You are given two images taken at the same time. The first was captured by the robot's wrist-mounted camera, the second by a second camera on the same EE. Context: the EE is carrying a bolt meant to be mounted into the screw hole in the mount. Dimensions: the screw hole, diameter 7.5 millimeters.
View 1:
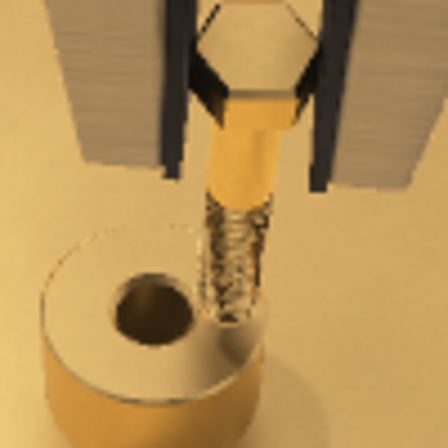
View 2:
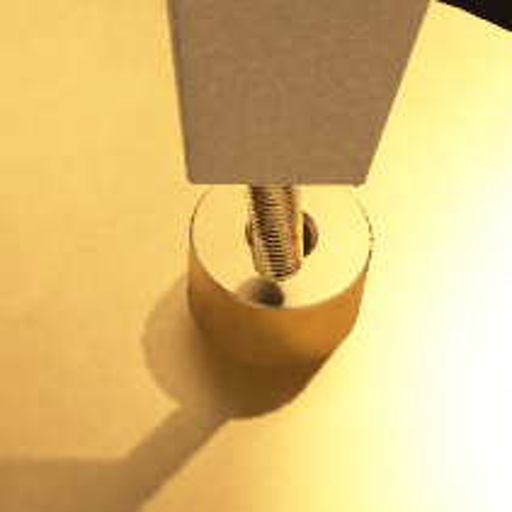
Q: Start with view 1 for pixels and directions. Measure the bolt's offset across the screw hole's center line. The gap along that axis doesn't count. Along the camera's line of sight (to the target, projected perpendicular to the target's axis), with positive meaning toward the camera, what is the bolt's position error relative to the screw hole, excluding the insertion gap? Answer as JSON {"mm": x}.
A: {"mm": 1.3}

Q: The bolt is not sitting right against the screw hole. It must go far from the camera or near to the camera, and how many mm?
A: Far from the camera, by 1.3 mm.

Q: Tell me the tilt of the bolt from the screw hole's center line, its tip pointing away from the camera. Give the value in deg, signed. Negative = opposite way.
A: 6

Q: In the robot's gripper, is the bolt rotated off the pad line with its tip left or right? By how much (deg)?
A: Left, 1 deg

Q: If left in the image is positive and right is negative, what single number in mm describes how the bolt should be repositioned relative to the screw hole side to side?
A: +6.8 mm

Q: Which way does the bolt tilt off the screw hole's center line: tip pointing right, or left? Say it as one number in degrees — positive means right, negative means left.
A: -1

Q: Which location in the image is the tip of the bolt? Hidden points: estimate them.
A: [225, 301]

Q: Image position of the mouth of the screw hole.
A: [154, 309]

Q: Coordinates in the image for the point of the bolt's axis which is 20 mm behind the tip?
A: [240, 180]

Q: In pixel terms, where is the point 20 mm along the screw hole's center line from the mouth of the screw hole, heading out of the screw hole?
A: [157, 172]

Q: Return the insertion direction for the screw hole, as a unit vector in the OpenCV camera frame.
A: [-0.06, 0.53, 0.84]

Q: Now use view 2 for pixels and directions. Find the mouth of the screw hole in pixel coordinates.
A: [281, 233]

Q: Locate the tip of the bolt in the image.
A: [277, 261]

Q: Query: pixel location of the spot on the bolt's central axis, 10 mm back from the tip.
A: [274, 209]

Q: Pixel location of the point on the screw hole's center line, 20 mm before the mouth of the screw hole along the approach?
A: [295, 121]

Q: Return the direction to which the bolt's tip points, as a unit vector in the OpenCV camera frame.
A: [0.04, 0.50, 0.86]

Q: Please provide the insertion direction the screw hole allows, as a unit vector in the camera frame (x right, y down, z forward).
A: [-0.07, 0.53, 0.85]

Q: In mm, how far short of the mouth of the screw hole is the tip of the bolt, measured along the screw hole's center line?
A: 3.6 mm

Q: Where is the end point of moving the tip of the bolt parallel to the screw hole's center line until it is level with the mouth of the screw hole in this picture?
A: [275, 279]

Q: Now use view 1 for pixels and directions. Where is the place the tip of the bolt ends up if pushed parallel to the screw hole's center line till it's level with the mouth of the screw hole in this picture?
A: [223, 323]
